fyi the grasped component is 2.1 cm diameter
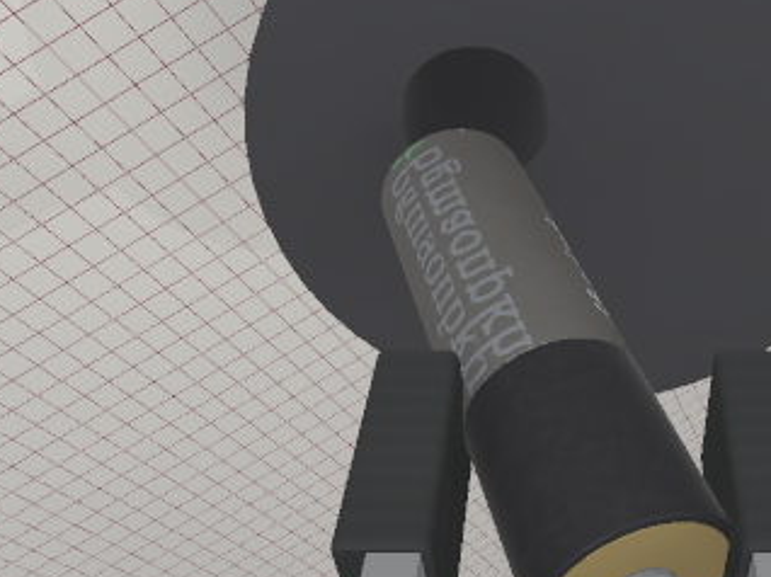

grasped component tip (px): [453, 193]
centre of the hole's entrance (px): [476, 118]
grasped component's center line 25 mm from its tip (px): [502, 297]
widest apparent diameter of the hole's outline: 150 px
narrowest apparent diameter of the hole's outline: 134 px
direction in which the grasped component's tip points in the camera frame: [-0.35, -0.65, 0.68]
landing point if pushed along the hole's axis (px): [454, 166]
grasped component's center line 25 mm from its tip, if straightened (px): [451, 303]

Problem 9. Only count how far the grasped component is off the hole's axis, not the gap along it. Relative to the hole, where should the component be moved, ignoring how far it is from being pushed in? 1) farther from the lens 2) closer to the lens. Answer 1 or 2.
2

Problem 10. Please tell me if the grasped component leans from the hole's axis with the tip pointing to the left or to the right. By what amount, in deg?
14.7 degrees left
